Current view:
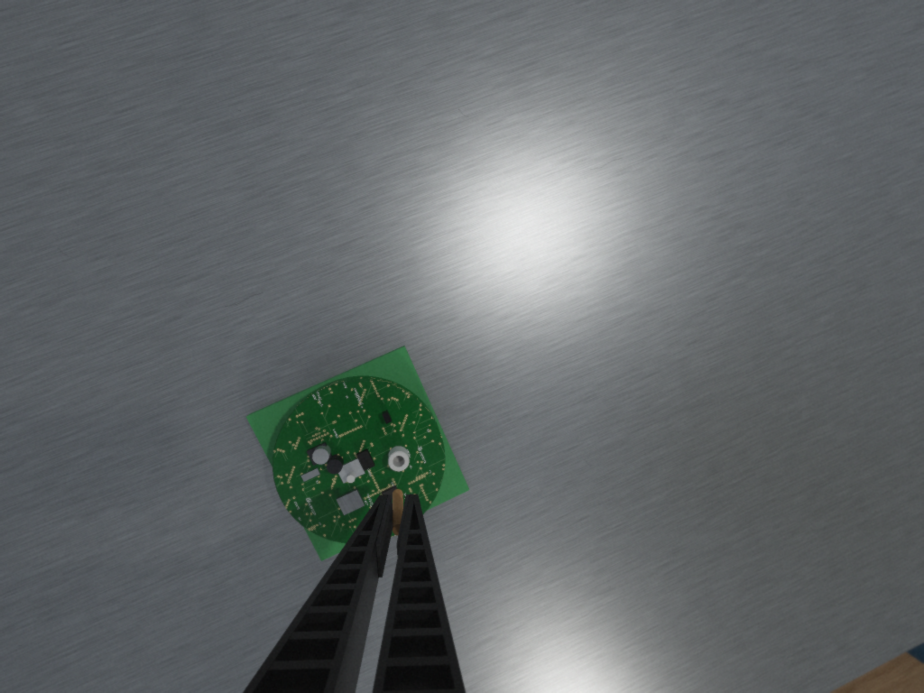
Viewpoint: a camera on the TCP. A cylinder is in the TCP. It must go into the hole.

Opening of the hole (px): [398, 461]
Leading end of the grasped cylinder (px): [397, 494]
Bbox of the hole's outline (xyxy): [392, 455, 404, 467]
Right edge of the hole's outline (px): [404, 461]
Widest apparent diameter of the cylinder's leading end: 10 px
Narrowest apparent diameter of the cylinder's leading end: 10 px
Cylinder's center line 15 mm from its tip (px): [398, 511]
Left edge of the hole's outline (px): [392, 461]
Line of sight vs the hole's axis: 20 deg
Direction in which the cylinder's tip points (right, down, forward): [-0.15, -0.10, 0.98]
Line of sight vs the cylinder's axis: 23 deg
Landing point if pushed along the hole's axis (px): [396, 469]
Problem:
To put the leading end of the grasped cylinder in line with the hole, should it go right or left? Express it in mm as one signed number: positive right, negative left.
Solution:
1
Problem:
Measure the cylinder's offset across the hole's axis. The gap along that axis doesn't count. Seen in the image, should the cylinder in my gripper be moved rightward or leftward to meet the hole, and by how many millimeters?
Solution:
Rightward, 1 mm
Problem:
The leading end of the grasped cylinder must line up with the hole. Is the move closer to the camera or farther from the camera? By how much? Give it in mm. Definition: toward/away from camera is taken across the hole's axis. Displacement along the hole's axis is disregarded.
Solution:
4 mm closer
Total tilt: 0 deg
